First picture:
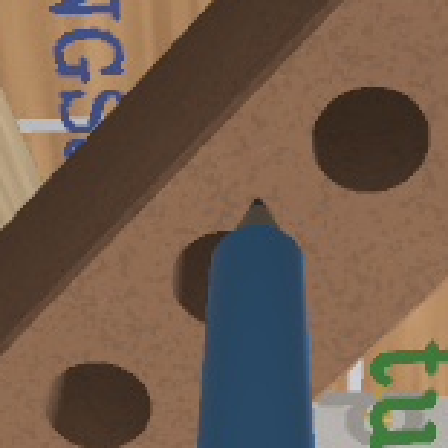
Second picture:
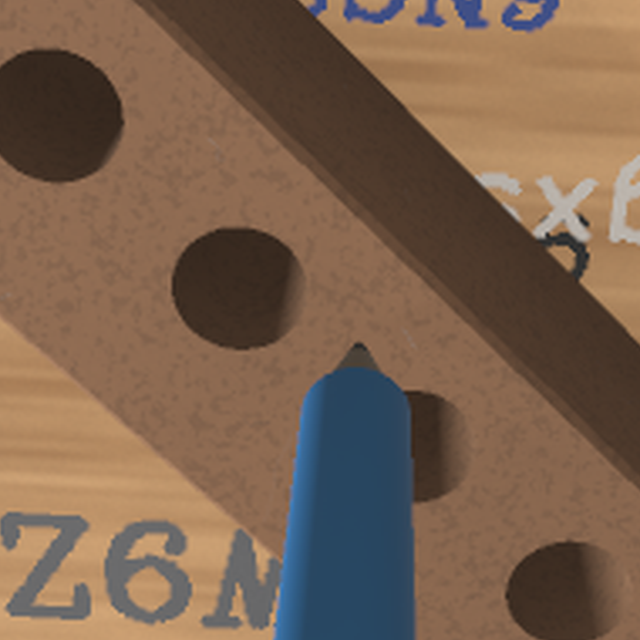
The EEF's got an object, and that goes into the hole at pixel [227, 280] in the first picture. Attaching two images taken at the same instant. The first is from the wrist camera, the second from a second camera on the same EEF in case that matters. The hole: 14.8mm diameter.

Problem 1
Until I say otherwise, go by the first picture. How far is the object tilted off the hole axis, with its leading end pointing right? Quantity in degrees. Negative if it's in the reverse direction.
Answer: 1.1
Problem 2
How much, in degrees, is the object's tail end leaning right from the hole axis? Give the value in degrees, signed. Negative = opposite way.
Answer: -1.1
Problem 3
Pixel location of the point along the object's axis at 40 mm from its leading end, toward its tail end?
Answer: (256, 411)
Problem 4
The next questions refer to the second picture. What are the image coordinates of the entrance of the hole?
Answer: (239, 289)
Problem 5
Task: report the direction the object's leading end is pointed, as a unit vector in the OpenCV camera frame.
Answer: [0.02, -0.33, 0.94]
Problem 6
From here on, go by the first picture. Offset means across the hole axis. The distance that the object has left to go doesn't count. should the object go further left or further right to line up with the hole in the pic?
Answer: further left
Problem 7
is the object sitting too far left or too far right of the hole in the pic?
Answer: too far right
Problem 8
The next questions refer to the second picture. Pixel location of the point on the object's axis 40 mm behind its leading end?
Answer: (348, 575)
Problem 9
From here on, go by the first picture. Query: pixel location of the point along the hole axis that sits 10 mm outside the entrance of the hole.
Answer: (227, 324)
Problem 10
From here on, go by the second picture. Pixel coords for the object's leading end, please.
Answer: (359, 346)
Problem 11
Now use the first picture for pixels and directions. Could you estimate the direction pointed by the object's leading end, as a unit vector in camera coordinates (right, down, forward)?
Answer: [0.02, -0.37, 0.93]
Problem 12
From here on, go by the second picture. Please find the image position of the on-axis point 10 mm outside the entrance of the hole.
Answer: (228, 332)
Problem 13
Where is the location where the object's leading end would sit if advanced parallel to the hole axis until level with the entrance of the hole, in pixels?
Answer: (360, 332)
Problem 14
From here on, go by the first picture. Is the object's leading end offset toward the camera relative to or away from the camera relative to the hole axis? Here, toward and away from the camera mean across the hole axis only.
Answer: toward
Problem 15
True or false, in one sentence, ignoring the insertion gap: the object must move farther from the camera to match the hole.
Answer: True, it must move farther from the camera.
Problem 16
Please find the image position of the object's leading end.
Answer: (258, 201)
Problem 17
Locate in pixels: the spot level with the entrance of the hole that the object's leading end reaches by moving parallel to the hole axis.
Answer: (257, 189)
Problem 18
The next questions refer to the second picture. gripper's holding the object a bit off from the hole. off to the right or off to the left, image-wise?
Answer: to the right
